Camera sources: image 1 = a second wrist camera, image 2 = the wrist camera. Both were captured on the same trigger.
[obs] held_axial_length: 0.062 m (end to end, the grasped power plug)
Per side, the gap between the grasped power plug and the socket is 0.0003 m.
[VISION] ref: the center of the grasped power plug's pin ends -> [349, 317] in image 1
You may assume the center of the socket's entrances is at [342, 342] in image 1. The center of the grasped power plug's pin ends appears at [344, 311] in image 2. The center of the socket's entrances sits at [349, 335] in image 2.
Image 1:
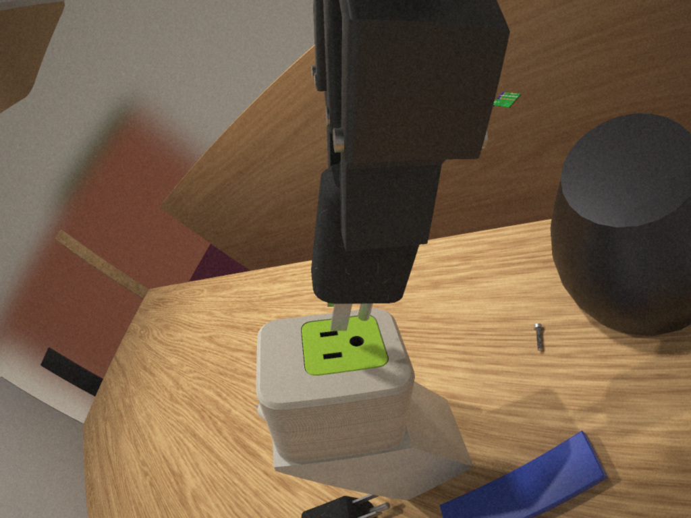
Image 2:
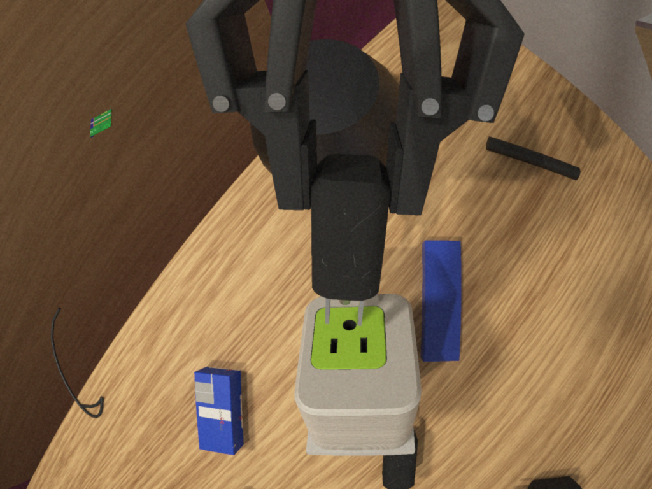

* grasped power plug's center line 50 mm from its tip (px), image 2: [350, 199]
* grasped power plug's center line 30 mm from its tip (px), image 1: [361, 259]

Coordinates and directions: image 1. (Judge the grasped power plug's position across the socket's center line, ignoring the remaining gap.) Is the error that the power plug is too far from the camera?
Yes
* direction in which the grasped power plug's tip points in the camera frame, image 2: [-0.01, 0.85, 0.52]
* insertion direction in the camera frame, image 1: [0.03, 0.83, 0.56]

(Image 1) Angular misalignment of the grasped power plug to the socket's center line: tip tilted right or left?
left

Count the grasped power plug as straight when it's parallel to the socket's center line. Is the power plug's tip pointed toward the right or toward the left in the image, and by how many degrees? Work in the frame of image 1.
Toward the left, 9°

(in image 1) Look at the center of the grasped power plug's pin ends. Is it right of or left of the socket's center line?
right

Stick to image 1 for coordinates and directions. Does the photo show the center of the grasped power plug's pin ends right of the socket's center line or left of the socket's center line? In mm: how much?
right, 3 mm
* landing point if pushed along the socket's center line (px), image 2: [346, 330]
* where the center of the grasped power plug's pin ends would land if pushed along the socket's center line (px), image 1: [349, 339]

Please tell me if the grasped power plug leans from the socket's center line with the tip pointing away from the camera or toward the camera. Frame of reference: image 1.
away

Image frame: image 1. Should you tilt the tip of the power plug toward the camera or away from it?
toward
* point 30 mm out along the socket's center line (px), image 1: [340, 286]

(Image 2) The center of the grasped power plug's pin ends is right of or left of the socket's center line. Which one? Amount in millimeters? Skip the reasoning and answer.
left, 1 mm

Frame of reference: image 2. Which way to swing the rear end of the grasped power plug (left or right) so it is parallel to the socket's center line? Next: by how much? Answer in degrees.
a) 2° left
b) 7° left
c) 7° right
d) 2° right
b

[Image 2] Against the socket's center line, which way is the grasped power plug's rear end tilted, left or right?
right
